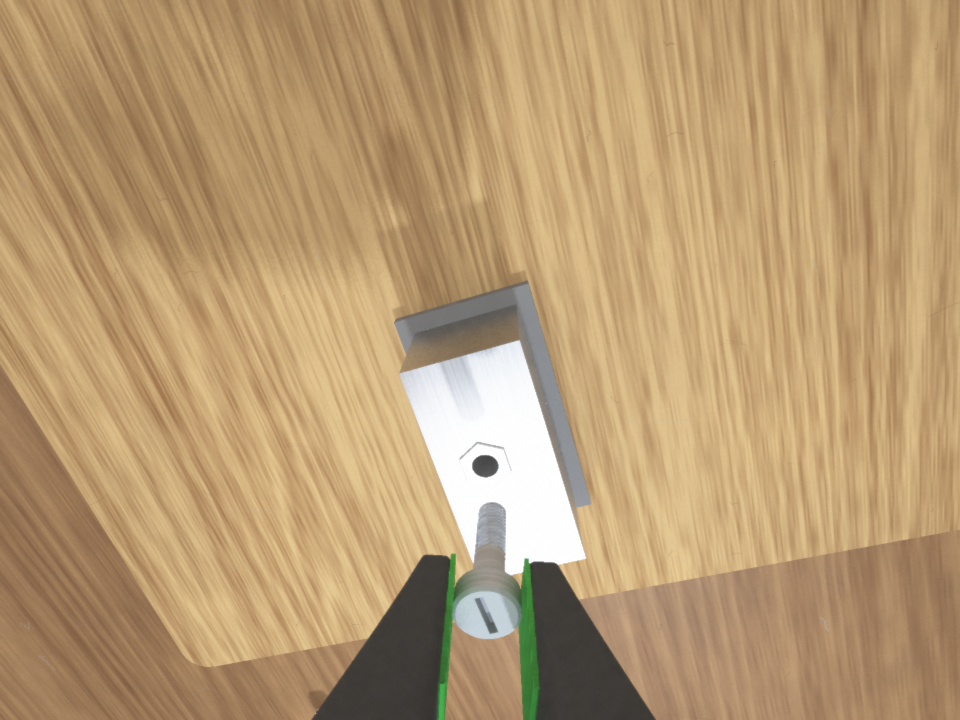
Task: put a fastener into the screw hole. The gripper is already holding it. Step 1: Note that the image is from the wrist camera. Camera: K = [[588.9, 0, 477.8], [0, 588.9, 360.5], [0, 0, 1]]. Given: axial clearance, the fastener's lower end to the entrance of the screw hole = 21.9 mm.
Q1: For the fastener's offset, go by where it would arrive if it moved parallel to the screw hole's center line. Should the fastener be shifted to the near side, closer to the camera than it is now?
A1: Yes
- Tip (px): (492, 512)
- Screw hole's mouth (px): (485, 466)
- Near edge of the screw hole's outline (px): (485, 454)
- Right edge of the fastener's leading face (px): (506, 513)
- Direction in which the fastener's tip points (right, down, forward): [0.06, -0.38, 0.92]
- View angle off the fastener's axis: 36.8°
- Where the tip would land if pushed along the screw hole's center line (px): (493, 468)
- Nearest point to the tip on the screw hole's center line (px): (483, 510)
